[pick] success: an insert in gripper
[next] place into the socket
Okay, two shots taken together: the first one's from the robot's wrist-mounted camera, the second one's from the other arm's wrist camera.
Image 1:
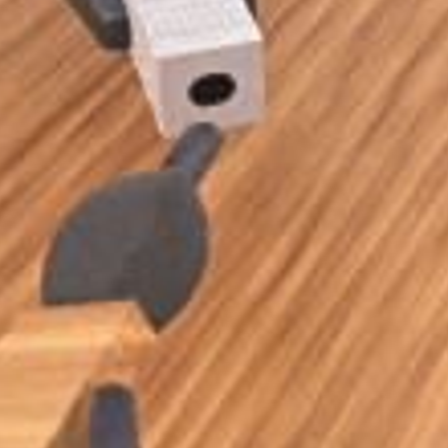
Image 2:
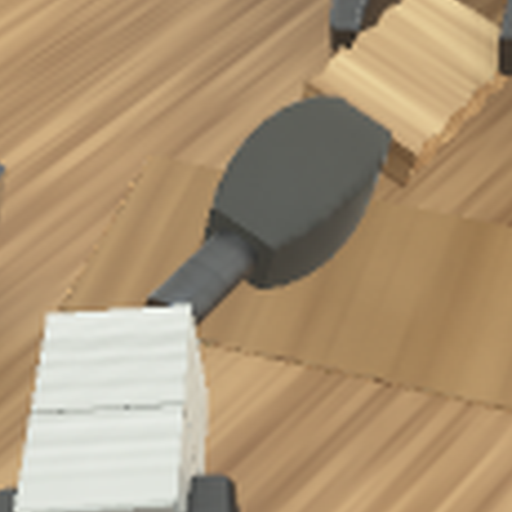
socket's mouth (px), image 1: (212, 89)
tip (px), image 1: (204, 136)
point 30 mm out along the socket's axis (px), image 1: (280, 246)
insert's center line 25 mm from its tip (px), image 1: (120, 270)
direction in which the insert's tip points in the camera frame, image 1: [0.33, -0.68, 0.65]
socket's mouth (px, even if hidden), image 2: (130, 357)
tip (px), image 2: (166, 317)
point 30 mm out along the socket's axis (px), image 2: (150, 169)
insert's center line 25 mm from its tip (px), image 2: (310, 179)
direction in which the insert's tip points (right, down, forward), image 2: [-0.53, 0.64, -0.55]
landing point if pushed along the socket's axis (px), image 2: (162, 366)
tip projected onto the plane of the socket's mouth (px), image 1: (190, 103)

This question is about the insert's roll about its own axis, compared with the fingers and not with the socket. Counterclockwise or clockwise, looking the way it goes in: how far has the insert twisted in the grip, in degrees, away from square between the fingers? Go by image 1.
counterclockwise, 20.7 degrees

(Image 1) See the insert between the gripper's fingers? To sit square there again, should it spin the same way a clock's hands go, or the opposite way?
It should spin the same way as a clock's hands, by 20.7°.

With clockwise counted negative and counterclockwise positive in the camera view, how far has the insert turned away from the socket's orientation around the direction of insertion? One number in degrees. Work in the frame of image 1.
+20.8°

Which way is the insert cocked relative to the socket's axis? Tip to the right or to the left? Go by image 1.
right
